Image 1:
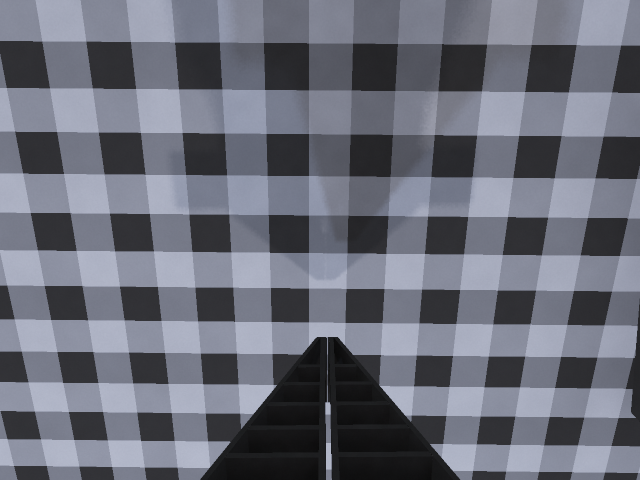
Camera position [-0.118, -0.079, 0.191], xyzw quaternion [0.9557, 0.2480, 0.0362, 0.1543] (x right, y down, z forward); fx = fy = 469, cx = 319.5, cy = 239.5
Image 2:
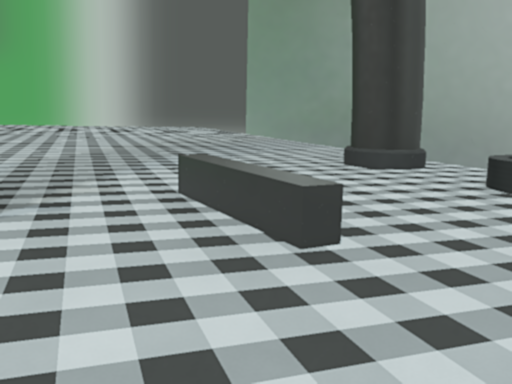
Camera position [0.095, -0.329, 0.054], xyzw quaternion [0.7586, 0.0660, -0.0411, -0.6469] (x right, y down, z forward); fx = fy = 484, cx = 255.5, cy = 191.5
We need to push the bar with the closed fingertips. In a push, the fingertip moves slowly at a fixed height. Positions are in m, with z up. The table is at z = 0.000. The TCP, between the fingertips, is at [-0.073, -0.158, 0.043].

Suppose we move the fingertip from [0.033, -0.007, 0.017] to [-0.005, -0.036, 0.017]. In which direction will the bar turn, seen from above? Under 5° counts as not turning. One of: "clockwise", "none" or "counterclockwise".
counterclockwise
